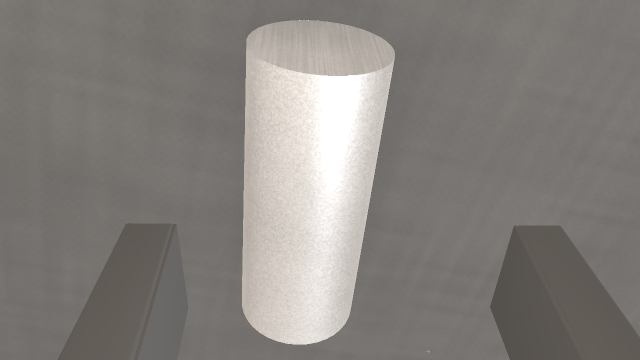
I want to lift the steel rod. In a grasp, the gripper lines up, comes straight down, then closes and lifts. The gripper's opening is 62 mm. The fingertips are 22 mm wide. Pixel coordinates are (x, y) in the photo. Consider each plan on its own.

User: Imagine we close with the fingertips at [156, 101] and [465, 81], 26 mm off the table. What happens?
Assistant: It slips out of the fingers as they lift.

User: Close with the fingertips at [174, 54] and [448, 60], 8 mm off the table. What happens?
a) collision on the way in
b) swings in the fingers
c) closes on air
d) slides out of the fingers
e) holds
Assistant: e

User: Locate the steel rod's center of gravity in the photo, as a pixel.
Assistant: [307, 192]

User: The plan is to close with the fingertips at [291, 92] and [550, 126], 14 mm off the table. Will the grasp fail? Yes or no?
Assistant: Yes

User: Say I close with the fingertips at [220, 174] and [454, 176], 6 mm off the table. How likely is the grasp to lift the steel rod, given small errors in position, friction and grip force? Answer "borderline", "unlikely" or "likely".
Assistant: likely

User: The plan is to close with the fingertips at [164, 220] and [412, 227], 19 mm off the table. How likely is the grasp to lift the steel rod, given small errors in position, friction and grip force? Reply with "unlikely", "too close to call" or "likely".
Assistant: too close to call
